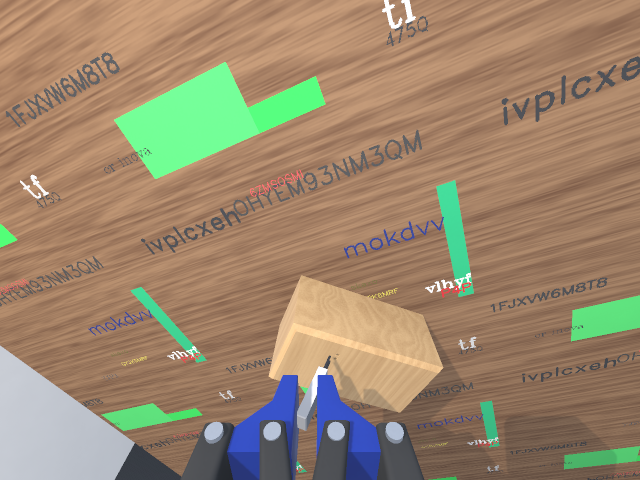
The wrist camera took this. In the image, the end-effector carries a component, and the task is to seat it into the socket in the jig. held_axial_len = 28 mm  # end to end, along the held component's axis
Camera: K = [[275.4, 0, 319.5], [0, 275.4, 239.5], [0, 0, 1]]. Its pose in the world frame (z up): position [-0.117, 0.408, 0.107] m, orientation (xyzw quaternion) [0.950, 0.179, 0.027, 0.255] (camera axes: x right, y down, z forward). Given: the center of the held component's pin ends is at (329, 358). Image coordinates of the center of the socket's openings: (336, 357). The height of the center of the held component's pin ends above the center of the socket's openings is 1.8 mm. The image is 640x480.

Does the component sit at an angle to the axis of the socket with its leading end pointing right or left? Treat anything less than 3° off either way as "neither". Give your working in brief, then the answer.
Leading end at (329, 358)
20 mm back along its center line: (310, 401)
If it were straight, that would be at (329, 410)
The difference has a component of 18.7 px left
At about 2.95 px/mm, that's 18.7 / 2.95 = 6.3 mm
Its tail end leans asin(6.3 / 20) = 18° that way, so its leading end points right
Answer: Right
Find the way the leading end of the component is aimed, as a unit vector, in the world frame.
[0.34, 0.00, -0.94]
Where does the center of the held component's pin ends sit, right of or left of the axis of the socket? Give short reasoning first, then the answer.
Leading end at (329, 358), socket at (336, 357)
Gap along the axis ≈ 1.8 mm
Pushed straight in, it lands at (329, 354)
Its miss has a component of 6.9 px left
Scale that way ≈ 2.45 px/mm
Offset = 6.9 / 2.45 = 2.8 mm
Answer: Left
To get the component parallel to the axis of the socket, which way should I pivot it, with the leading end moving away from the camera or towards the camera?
Towards
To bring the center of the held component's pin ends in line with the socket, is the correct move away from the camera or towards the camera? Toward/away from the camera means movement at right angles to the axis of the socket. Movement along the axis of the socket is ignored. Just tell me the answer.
Away
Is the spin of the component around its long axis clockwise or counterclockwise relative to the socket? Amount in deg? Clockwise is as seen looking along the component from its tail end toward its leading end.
Can't tell exactly from this view: somewhere between 14° counterclockwise and 58° counterclockwise. I'd look again from closer, or from another side.
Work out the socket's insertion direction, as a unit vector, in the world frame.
[0.00, 0.00, -1.00]
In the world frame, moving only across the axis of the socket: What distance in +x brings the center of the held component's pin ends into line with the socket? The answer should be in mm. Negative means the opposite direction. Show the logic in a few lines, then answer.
Move right ≈ 2.8 mm, along [0.93, 0.38, 0.00]
Move away from the camera ≈ 1.2 mm, along [0.38, -0.93, 0.00]
x: 2.8 × 0.93 + 1.2 × 0.38 = 3.1 mm
Answer: 3.1
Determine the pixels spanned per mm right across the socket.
2.5
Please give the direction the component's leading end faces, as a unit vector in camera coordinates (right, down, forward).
[0.36, -0.35, 0.86]
